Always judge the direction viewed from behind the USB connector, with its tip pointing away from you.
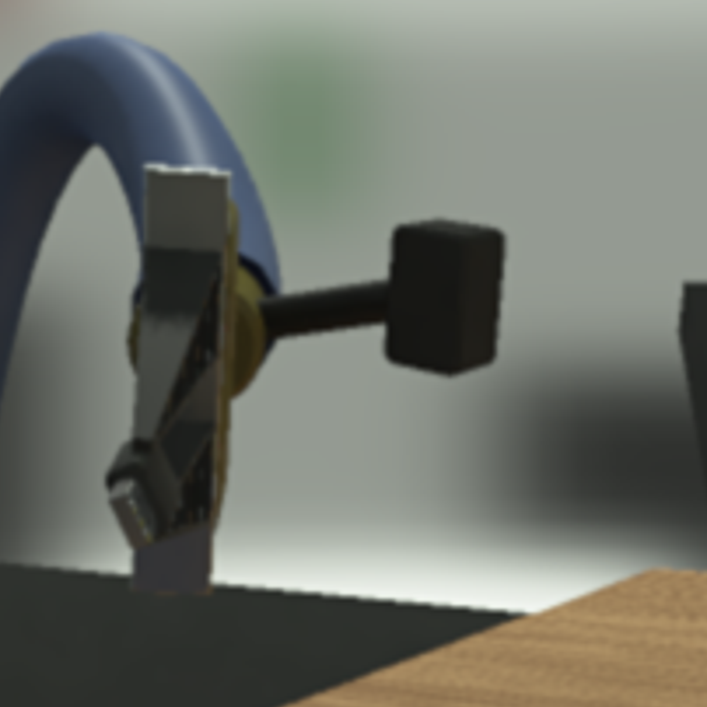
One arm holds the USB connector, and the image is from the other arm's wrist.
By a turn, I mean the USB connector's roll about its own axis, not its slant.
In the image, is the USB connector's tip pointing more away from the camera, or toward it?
toward
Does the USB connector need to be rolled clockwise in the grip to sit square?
no
